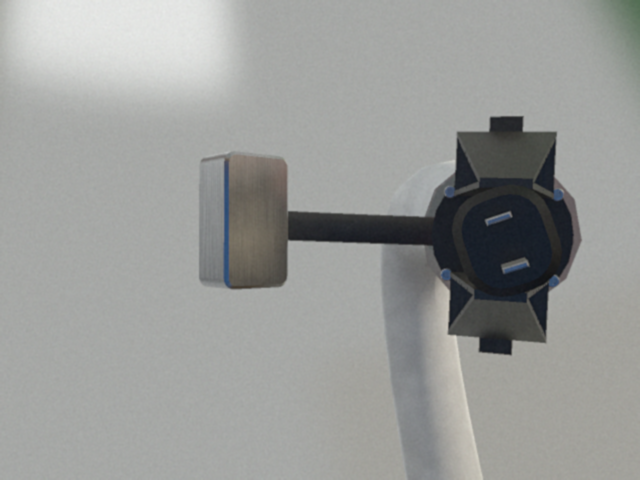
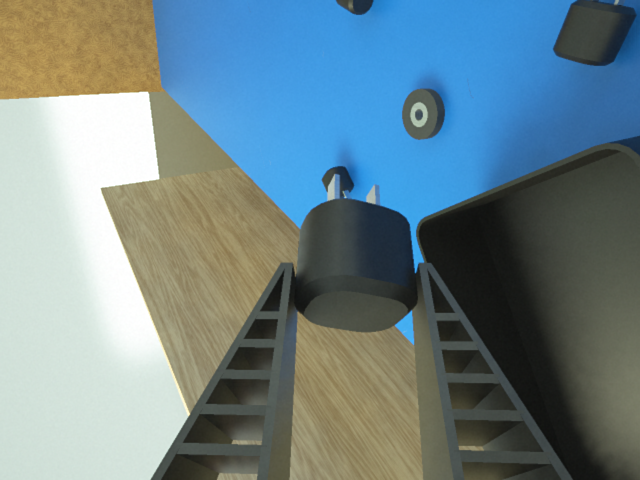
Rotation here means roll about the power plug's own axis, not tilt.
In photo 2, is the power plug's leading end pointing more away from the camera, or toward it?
away
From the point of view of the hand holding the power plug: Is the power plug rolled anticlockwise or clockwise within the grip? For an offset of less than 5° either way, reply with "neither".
clockwise
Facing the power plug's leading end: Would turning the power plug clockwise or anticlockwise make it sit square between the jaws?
clockwise
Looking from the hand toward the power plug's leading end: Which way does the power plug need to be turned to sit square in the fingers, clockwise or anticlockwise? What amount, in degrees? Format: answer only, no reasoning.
anticlockwise, 21°
